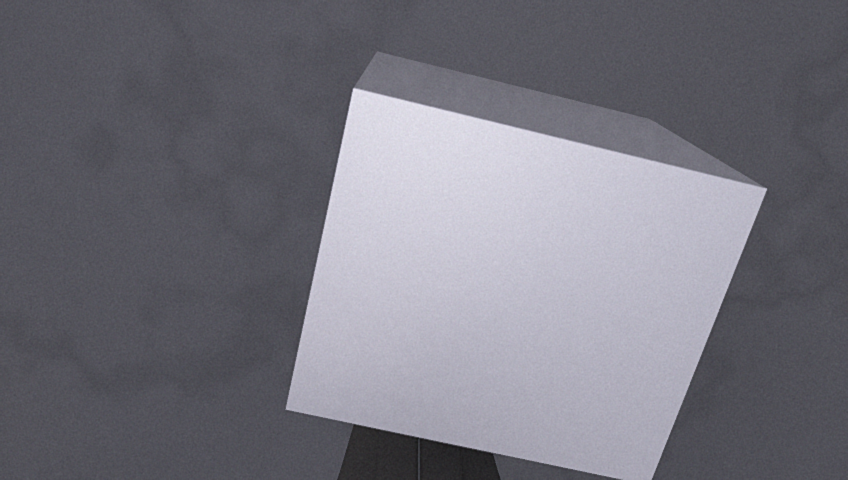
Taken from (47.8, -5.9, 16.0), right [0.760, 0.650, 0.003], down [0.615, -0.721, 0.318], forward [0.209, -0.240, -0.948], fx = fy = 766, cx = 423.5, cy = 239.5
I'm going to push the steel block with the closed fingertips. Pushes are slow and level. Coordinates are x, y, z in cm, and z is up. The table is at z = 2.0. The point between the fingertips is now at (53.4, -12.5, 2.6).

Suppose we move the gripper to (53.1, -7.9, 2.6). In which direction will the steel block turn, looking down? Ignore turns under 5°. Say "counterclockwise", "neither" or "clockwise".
counterclockwise
